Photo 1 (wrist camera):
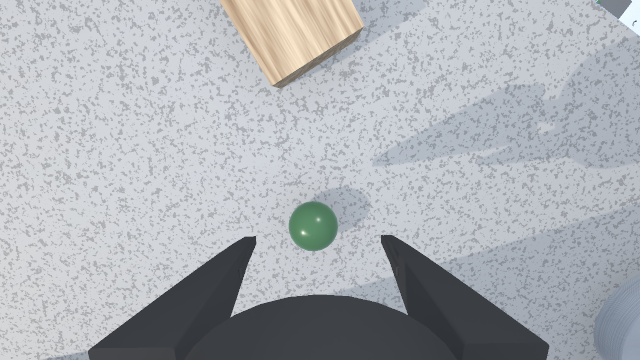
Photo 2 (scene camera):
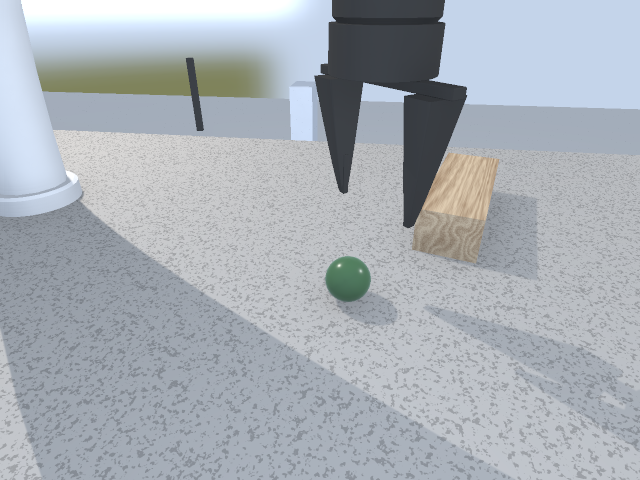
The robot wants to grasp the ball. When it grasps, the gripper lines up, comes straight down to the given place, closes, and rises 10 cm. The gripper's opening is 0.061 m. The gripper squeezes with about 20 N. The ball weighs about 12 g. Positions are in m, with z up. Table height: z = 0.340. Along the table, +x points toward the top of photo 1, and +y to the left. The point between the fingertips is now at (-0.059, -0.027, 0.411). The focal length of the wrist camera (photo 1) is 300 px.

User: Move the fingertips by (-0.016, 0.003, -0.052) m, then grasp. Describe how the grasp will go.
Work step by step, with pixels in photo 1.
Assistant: Open fingertips: (268, 226) and (359, 225)
Their height above the table: 0.019 m
Way in: clear.
The fingers overlap it by 0.014 m from their tips.
Width at the pads: 0.032 m
Once gripped, the pads press on it about 10° from head-on.
Weight: about 12 g
Center of mass: (313, 225), 0.002 m horizontally from the middle of where it's gripped
The pads can hold that.
Answer: It's held firmly, and lifts cleanly.
